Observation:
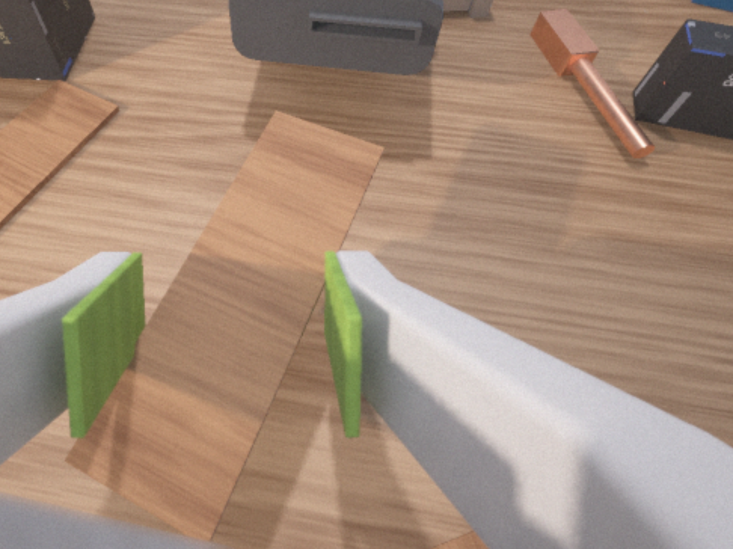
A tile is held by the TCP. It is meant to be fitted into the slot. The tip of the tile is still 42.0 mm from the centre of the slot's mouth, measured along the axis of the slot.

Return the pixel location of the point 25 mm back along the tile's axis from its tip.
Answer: [291, 202]

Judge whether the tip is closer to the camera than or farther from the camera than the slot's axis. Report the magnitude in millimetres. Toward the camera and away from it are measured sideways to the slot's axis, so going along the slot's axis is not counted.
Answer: 2.5 mm farther

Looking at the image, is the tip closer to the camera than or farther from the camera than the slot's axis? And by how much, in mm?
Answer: 2.5 mm farther

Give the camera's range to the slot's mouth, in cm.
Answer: 17.3 cm

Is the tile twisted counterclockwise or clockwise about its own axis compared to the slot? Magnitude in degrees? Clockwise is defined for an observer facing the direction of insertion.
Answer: 0.0 deg

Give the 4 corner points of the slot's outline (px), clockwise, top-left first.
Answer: [312, 20], [417, 30], [414, 40], [311, 31]

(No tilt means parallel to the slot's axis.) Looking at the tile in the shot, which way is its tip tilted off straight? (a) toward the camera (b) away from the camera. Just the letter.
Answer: a

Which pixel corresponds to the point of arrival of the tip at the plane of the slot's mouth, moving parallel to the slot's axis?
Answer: [342, 35]

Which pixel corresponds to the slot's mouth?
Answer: [363, 30]

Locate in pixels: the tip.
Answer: [328, 131]

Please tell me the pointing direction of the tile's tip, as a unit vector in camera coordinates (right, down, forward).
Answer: [0.43, -0.77, 0.47]

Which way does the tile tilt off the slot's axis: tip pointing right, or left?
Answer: Right

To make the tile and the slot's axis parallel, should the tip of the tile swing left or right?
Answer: Left

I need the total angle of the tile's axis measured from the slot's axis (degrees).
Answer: 16.2
